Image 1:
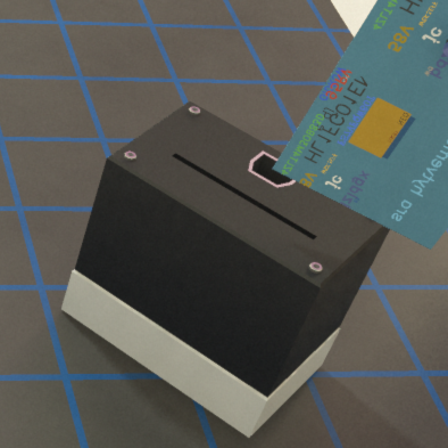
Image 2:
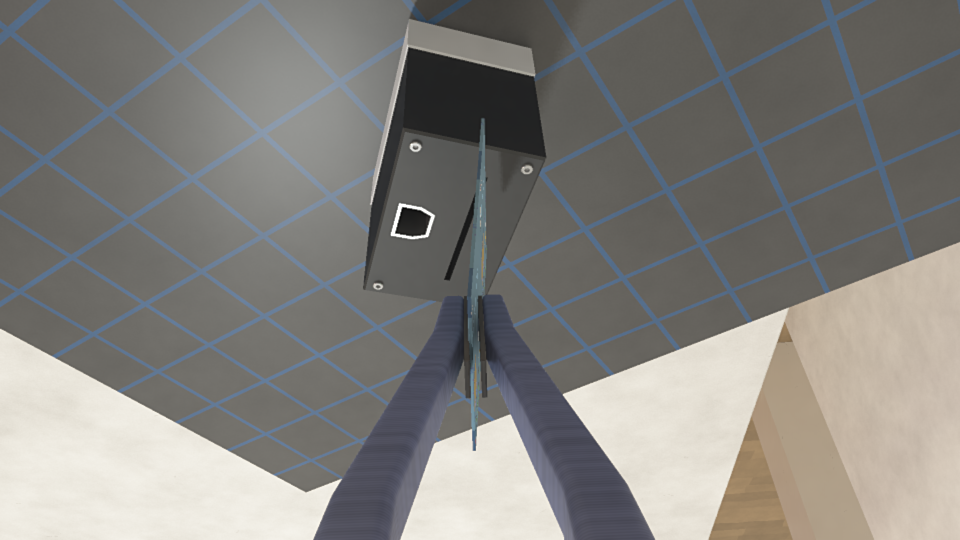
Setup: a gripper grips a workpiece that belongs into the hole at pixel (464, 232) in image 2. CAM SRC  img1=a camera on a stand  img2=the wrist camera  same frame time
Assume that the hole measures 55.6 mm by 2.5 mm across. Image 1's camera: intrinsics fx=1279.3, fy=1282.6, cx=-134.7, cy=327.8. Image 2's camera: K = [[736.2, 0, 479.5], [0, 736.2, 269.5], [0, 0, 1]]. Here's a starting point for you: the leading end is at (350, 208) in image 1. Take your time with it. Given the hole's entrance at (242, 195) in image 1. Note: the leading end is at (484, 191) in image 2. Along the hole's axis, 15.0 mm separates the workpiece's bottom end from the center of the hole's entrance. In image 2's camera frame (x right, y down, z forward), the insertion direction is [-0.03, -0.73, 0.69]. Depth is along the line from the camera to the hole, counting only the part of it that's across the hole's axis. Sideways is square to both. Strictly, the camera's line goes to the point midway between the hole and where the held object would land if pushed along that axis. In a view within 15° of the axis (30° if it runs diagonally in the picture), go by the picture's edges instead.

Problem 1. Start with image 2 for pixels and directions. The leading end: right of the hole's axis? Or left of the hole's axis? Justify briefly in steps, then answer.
Leading end at (484, 191), hole at (464, 232)
Gap along the axis ≈ 15.0 mm
Pushed straight in, it lands at (482, 163)
Its miss has a component of 20.9 px right
Scale that way ≈ 2.74 px/mm
Offset = 20.9 / 2.74 = 7.6 mm
So: right
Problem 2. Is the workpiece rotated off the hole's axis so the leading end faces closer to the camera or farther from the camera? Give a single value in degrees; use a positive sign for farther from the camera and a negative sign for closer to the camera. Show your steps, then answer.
If it were straight, the workpiece would be seen about 41° from end-on
It's seen about 32° from end-on
Its back end leans 41 - 32 = 9° closer to the camera, so its leading end points farther from the camera
So: 9
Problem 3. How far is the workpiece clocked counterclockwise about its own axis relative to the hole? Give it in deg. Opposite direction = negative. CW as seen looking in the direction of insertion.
17
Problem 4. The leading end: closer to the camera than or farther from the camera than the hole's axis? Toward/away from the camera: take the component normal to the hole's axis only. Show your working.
Image 2: leading end at (484, 191), hole at (464, 232)
Image 1: leading end at (350, 208), hole at (242, 195)
Let g be the gap along the axis, d the offset away from image 2's camera, and s the offset to the right in image 2
s ≈ 7.6 mm
In image 2 it looks -13.3 mm out along the axis: 0.69 g + 0.72 d - 0.01 s = -13.3
In image 1 it looks 32.2 mm across the axis (right is positive): -1.0 d - 0.03 s = 32.2
Solving: g = 14.7 mm, d = -32.4 mm
So: closer
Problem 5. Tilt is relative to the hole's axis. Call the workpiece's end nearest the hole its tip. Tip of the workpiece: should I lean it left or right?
Left.
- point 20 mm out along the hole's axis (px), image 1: (261, 147)
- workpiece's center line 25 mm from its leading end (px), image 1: (393, 147)
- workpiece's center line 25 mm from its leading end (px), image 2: (481, 235)
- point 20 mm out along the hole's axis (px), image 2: (465, 270)
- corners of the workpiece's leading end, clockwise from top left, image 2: (481, 122), (484, 122), (486, 252), (483, 252)
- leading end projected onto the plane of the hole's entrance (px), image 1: (333, 243)
